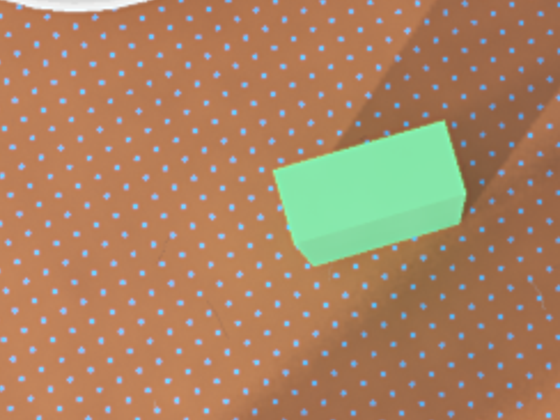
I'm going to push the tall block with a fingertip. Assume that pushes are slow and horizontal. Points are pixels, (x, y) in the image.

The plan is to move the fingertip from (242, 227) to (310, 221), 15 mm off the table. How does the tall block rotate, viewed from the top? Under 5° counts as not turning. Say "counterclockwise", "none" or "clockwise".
none
